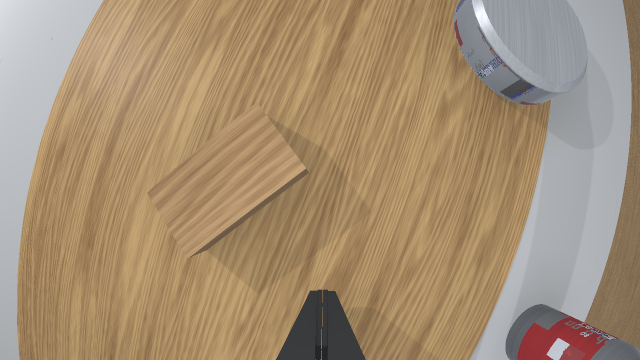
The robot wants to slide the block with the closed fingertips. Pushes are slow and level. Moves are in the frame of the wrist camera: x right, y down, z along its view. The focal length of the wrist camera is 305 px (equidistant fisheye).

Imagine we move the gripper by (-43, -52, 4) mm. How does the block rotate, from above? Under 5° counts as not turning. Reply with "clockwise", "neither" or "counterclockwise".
neither

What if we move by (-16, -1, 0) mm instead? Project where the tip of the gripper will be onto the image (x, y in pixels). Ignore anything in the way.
(289, 295)

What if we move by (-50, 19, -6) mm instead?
(219, 332)

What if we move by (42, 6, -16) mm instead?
(417, 319)

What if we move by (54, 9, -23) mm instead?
(447, 328)
